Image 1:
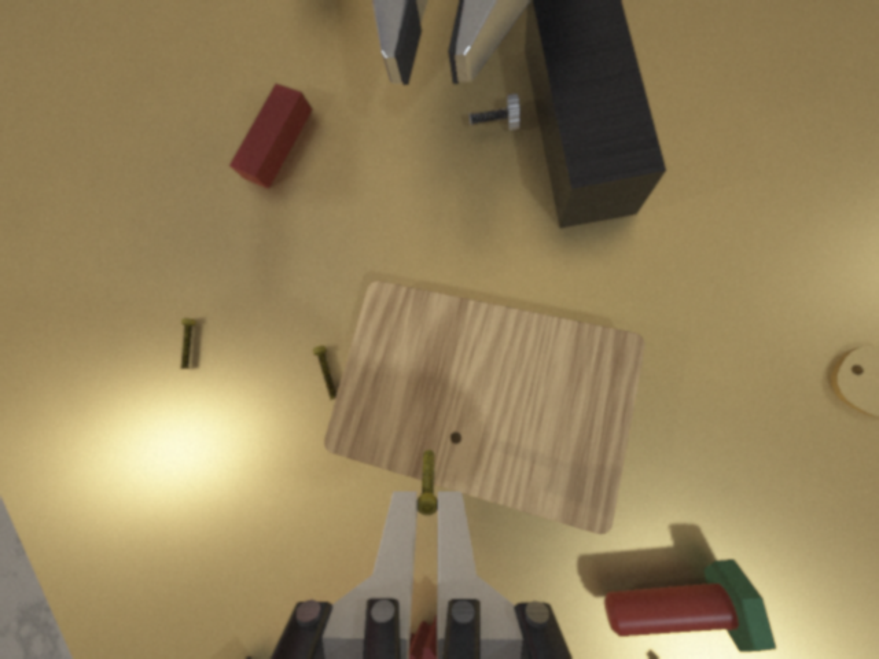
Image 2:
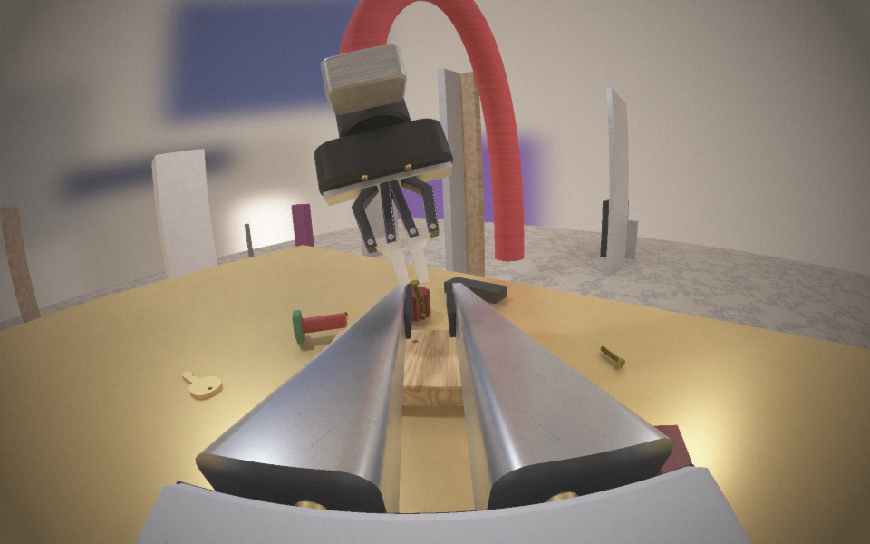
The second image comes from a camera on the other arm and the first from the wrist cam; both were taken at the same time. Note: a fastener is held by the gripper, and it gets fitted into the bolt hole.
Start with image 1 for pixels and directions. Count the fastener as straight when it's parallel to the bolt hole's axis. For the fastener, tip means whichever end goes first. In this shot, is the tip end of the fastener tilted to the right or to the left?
It's tilted to the left.
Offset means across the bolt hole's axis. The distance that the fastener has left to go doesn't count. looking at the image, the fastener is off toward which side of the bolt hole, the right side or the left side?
the left side
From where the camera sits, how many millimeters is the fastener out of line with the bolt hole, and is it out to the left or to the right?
7.2 mm, to the left
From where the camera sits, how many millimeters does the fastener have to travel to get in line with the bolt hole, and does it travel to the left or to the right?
7.2 mm, to the right
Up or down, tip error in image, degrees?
Up 30.8°
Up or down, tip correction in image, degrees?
Down 30.8°
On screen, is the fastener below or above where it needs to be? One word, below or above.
below
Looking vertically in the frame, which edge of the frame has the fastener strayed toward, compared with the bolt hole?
The bottom edge
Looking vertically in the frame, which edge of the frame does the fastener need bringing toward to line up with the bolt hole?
The top edge
